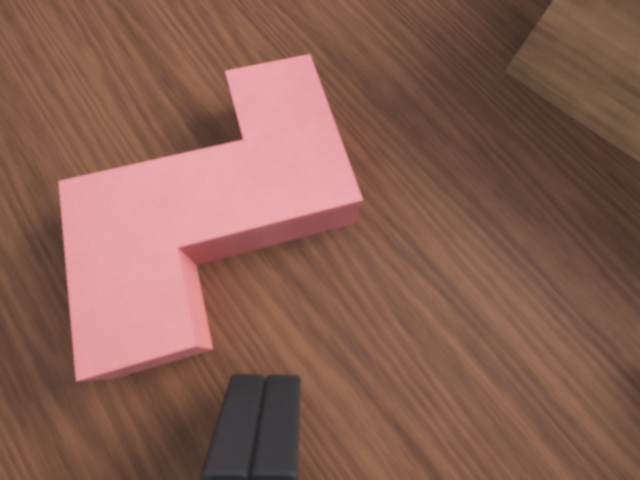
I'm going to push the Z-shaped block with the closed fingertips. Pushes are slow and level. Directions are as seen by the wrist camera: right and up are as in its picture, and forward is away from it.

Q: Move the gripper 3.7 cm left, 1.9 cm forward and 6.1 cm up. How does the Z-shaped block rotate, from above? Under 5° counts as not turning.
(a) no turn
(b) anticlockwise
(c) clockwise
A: c
